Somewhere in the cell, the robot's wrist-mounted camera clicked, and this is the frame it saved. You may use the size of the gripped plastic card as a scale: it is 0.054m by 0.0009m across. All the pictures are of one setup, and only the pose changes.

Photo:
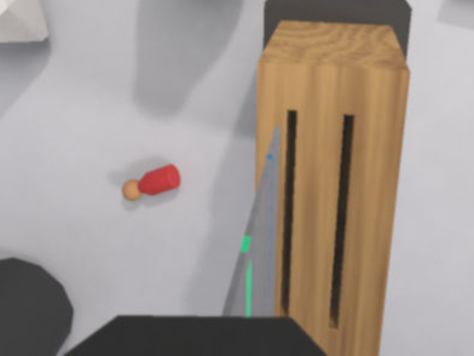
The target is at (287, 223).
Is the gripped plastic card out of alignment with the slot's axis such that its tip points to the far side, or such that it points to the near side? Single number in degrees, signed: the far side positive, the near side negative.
-4
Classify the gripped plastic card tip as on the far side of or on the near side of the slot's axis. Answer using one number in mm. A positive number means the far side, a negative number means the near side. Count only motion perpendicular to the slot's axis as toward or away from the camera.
-5
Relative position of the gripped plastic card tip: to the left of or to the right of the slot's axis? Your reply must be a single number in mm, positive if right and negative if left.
-2
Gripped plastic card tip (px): (274, 248)

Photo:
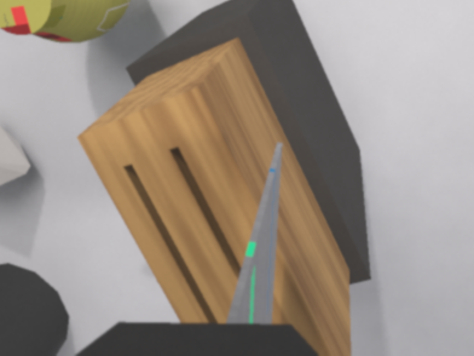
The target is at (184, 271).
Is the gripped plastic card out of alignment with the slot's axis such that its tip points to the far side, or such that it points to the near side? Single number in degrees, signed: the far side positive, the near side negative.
0
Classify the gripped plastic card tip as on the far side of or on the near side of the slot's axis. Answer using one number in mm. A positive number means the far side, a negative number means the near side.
-15
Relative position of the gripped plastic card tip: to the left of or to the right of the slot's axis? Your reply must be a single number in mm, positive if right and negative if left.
17
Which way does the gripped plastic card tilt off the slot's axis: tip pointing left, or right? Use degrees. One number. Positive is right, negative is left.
0
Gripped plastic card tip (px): (272, 266)

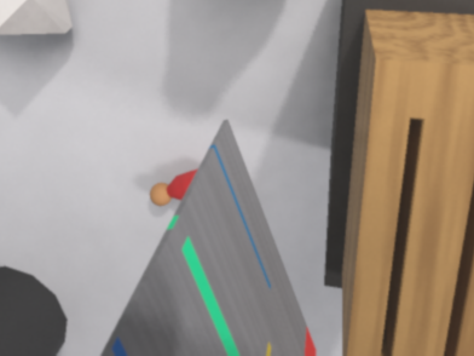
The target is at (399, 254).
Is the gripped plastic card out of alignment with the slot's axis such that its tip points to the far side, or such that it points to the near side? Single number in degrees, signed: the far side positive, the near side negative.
-1
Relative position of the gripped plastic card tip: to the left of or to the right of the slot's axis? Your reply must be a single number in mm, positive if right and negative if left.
-24
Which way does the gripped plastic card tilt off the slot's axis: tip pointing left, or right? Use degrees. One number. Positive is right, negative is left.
0
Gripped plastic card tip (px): (273, 242)

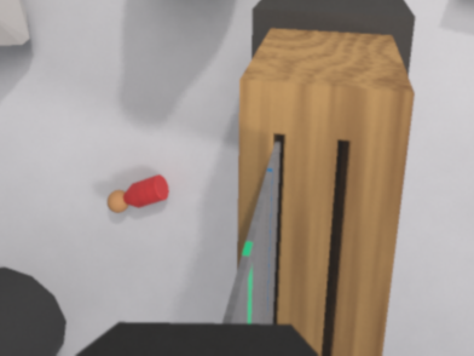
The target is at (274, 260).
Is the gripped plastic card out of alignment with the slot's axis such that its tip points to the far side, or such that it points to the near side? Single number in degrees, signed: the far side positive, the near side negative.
0
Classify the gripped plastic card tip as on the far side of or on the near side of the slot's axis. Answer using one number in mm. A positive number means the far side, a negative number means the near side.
0
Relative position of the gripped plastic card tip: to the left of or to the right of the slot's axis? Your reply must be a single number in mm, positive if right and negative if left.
0
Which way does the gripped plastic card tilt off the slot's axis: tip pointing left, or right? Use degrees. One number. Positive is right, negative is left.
0
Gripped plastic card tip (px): (272, 266)

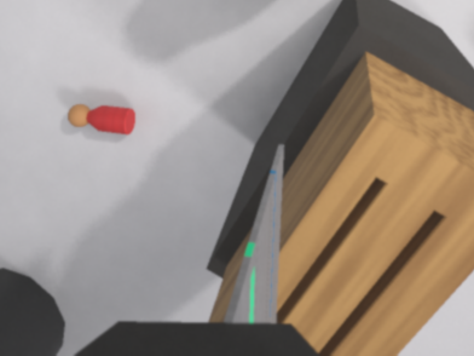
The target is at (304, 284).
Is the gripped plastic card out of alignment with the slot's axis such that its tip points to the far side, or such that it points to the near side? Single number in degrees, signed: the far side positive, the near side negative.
0
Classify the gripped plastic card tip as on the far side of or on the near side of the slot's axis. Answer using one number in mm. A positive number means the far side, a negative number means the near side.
-2
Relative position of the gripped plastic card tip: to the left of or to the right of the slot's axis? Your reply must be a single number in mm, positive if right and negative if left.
-6
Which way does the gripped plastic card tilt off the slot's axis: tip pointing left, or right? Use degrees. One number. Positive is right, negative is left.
0
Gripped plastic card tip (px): (276, 268)

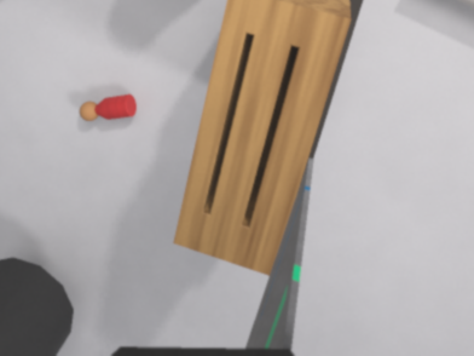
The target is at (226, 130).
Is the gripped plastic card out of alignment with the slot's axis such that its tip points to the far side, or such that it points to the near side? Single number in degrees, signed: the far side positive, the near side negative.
0
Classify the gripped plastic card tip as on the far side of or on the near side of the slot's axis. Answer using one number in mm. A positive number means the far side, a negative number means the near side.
7
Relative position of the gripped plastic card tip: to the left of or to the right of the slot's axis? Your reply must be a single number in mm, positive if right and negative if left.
21
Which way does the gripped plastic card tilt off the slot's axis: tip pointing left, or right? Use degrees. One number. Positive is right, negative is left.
0
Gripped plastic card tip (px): (272, 273)

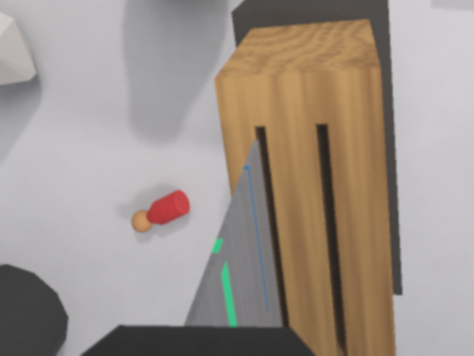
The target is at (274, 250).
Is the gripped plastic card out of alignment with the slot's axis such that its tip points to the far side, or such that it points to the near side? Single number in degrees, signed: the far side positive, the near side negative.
0
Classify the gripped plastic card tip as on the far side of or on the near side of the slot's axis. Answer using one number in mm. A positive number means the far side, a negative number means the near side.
0
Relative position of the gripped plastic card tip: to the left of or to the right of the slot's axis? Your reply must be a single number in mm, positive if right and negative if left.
0
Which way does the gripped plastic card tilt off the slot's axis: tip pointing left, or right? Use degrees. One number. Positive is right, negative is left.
0
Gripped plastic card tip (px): (272, 264)

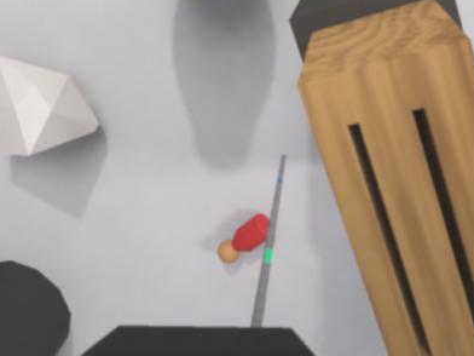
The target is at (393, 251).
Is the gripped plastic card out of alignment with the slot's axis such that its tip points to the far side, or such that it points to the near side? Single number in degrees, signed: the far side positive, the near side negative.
3
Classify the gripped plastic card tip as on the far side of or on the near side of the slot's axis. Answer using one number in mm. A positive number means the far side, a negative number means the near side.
6
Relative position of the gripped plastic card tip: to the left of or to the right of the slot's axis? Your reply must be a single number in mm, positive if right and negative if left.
-25
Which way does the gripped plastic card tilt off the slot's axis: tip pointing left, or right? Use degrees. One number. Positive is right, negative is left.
-3
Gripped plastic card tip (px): (261, 275)
